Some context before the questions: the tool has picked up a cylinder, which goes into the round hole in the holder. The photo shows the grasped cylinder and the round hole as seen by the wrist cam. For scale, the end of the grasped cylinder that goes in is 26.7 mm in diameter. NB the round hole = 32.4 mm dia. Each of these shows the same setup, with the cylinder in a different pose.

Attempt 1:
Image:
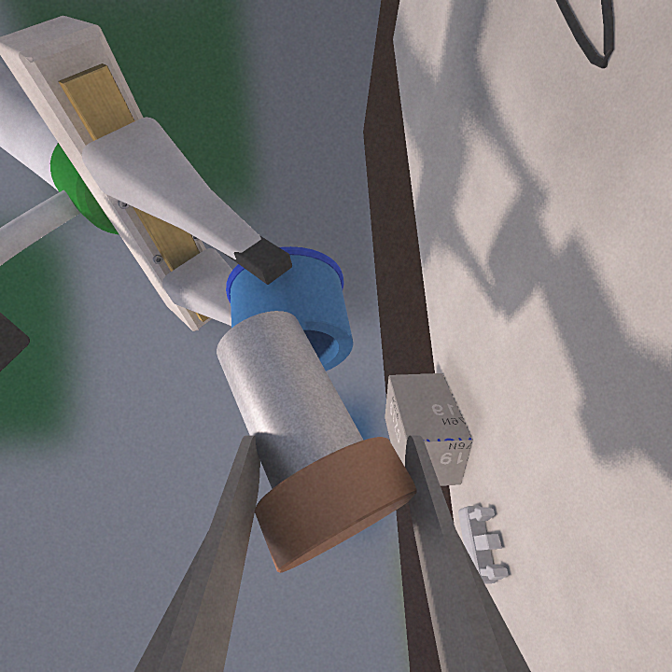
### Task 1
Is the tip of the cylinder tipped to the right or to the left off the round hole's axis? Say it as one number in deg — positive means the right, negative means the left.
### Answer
-18

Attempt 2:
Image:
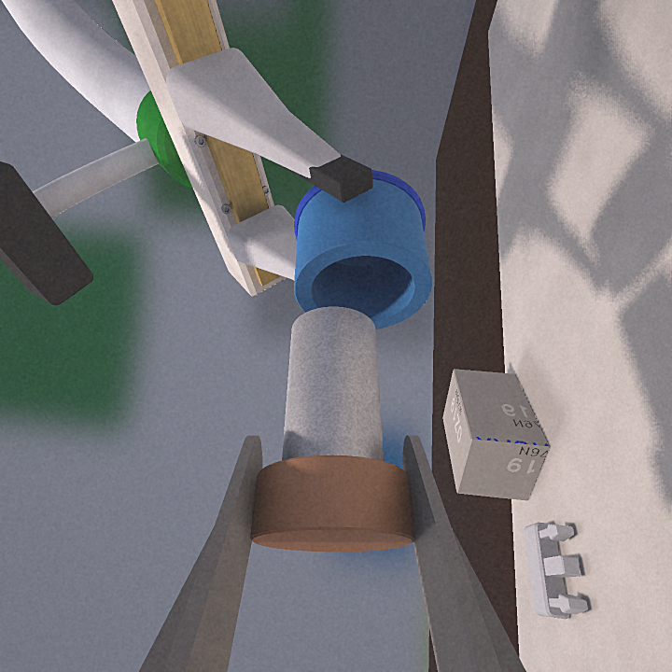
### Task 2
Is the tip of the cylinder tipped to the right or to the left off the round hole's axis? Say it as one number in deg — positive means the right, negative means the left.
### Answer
0

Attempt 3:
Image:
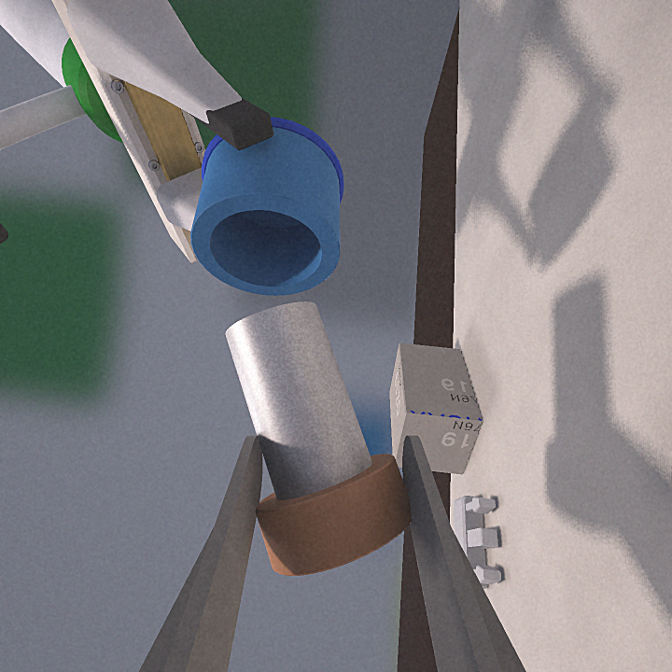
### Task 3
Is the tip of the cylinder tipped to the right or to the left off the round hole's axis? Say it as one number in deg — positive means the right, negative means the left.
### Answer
-23

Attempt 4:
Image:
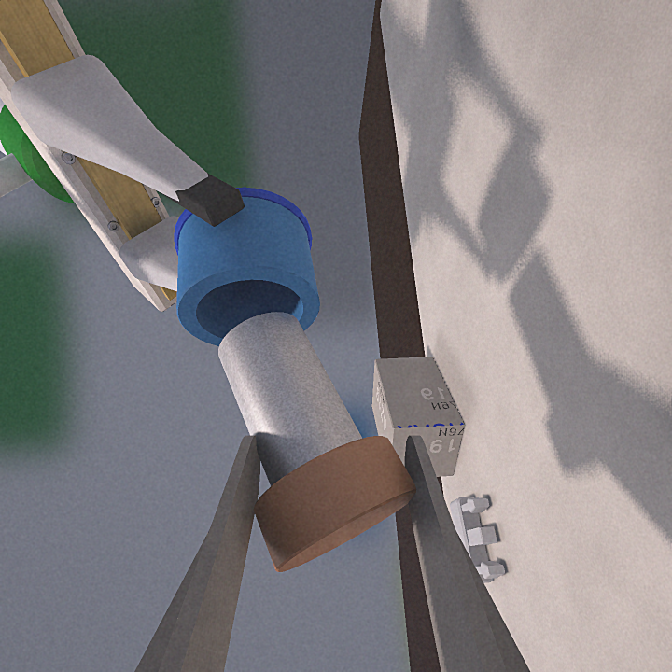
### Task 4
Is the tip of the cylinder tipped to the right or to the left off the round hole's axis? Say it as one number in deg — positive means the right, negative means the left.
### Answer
-17
